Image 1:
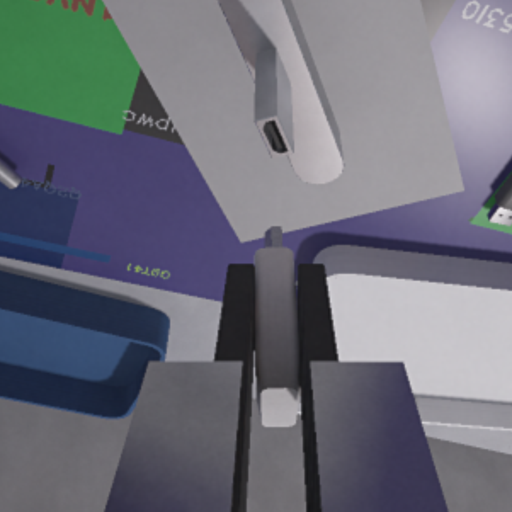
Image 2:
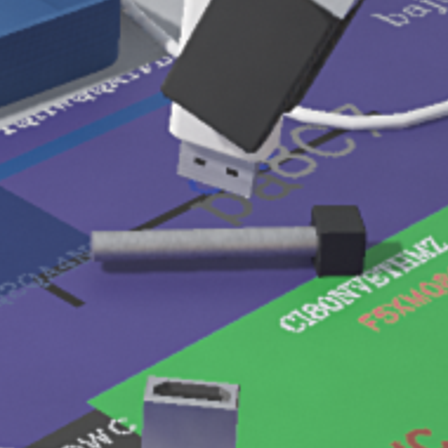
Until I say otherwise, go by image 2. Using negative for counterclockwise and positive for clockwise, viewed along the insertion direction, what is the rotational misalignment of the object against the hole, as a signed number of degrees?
+19°

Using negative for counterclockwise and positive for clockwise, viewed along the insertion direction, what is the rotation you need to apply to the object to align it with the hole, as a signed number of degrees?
-19°

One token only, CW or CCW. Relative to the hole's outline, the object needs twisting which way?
CCW

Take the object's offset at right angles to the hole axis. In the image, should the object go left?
Yes

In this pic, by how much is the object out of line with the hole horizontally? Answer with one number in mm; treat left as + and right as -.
-2.4 mm

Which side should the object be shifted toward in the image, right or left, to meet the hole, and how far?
Left, 2.4 mm

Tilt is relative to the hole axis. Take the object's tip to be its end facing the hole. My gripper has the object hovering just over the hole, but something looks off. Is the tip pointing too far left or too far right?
Too far left.

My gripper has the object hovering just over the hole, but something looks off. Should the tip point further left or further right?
Further right.

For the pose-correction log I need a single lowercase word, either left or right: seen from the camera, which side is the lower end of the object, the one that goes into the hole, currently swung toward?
left
